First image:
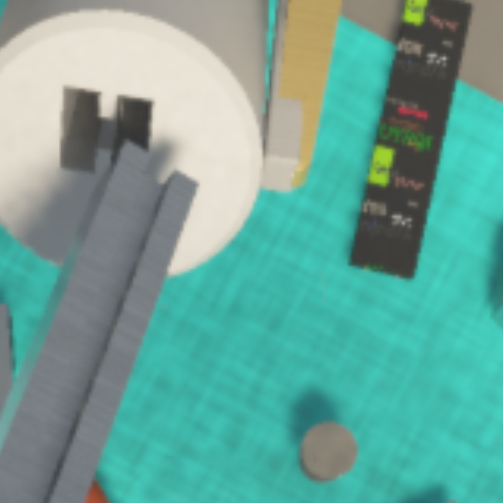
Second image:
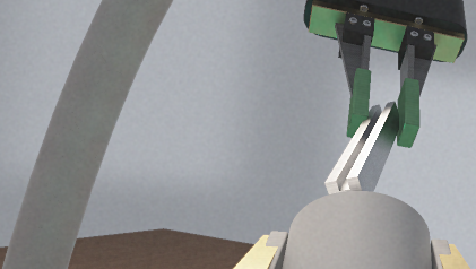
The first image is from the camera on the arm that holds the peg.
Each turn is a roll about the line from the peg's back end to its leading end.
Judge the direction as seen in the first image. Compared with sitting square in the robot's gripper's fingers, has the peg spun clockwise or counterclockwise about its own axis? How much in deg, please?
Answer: clockwise, 29°
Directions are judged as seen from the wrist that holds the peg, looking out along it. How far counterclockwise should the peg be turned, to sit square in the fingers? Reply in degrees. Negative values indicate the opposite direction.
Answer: +29
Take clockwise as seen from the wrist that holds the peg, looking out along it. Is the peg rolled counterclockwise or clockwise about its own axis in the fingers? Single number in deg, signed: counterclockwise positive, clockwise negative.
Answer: -29
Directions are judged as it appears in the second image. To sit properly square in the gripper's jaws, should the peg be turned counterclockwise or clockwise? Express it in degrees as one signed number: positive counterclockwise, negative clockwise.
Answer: -29
